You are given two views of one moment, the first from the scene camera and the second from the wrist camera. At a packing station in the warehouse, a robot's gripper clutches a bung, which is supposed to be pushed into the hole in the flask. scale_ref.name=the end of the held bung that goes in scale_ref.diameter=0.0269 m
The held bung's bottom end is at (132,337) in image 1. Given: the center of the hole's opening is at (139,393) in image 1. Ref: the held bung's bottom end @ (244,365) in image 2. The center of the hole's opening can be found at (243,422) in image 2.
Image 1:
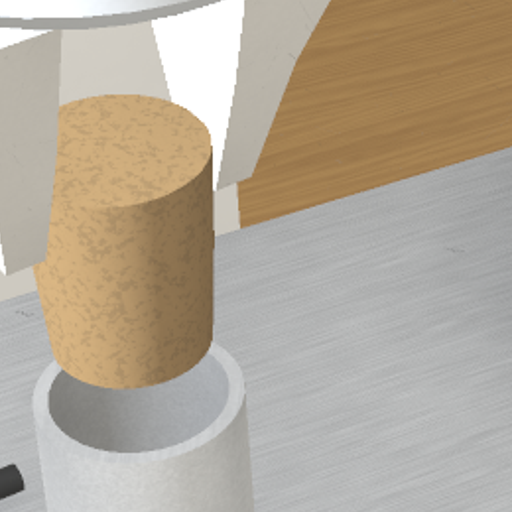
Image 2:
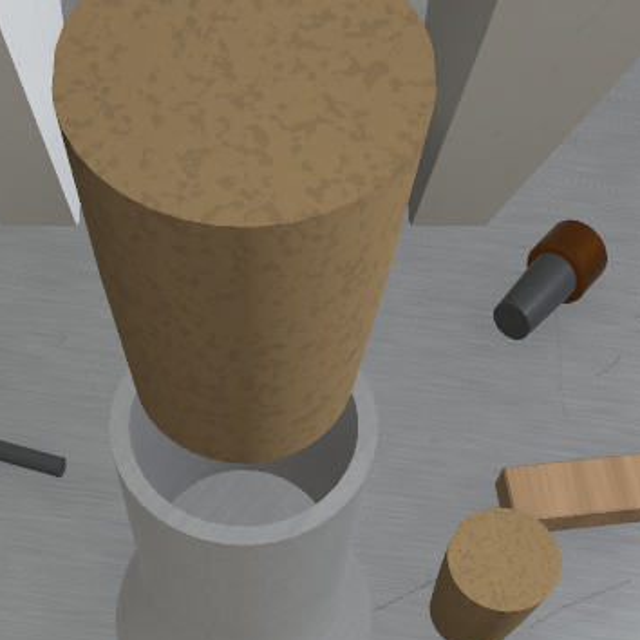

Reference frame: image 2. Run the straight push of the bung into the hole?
Yes. It's lined up and straight, so slide it straight in.
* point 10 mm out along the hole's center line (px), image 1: (133,342)
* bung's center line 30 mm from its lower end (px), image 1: (115,176)
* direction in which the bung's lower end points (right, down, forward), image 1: [-0.02, 0.79, 0.61]
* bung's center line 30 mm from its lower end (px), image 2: (244,125)
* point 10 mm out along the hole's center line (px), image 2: (243,371)
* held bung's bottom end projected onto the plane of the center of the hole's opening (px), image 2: (244,422)
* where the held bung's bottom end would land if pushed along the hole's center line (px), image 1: (138,393)
